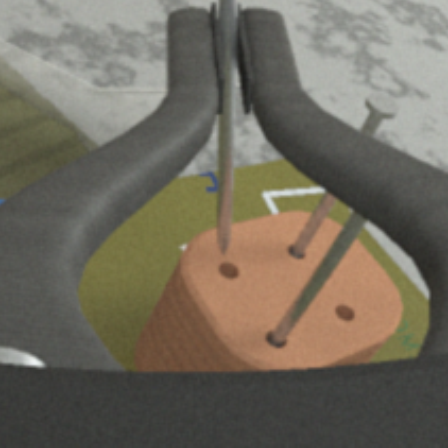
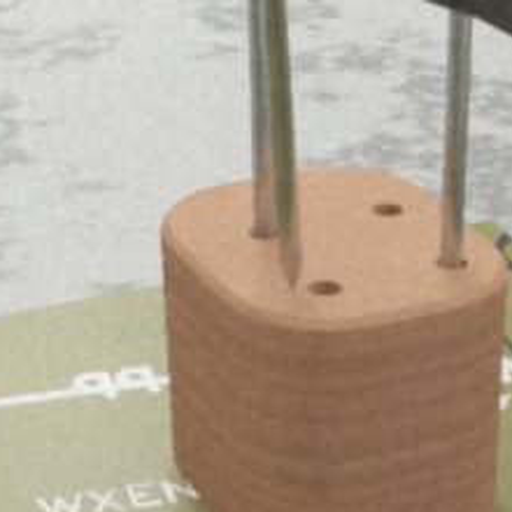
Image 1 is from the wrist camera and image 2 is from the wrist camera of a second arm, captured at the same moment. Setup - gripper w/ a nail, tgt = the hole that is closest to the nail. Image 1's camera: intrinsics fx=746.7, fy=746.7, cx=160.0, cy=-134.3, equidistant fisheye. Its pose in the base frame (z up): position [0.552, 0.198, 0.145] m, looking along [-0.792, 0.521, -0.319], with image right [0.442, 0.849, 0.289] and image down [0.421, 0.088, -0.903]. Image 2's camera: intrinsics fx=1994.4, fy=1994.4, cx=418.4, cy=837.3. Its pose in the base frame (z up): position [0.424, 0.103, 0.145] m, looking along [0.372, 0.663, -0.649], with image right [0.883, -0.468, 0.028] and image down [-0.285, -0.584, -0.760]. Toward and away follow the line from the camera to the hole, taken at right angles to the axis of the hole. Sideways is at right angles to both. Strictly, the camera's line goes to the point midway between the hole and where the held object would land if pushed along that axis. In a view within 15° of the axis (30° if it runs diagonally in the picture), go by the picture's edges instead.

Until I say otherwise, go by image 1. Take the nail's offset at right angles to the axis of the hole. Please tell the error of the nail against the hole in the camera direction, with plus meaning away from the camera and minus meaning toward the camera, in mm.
+2 mm
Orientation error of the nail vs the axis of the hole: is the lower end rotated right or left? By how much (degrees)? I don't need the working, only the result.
Right, 17°
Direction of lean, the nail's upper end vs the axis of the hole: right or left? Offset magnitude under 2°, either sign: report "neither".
Left
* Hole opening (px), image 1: (228, 270)
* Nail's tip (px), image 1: (223, 254)
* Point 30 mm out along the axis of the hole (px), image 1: (306, 127)
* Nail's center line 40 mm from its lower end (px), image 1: (227, 38)
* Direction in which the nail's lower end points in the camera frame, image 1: [0.03, 0.95, 0.31]
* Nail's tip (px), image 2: (292, 289)
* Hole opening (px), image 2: (324, 288)
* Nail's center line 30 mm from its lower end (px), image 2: (274, 16)
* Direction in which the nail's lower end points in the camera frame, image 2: [0.00, 0.51, 0.86]
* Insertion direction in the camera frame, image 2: [-0.03, 0.76, 0.65]
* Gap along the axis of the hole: 0 mm
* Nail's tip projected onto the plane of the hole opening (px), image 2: (293, 290)
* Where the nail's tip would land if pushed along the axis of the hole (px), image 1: (222, 255)
